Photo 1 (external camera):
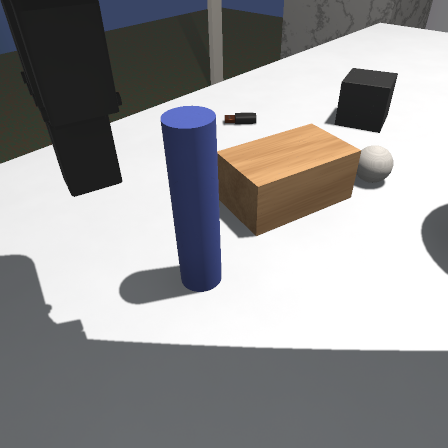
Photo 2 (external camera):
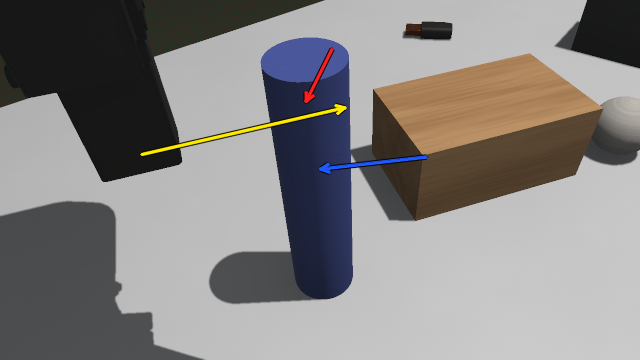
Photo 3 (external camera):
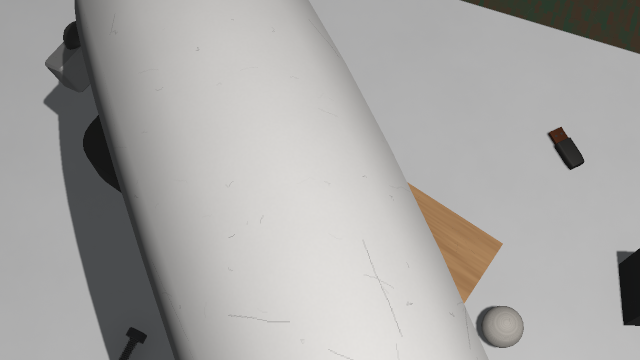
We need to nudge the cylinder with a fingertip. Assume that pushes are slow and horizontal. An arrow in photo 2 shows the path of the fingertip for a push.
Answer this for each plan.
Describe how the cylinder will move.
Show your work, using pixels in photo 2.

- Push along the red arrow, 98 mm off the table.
Center of mass: (316, 188)
Path: (331, 49) to (306, 101)
The push is 98 mm up, and the edge of the base is 13 mm past the center of mass.
Tipping takes table friction over about 0.1, and most tables have more.
Answer: It starts to tip over.
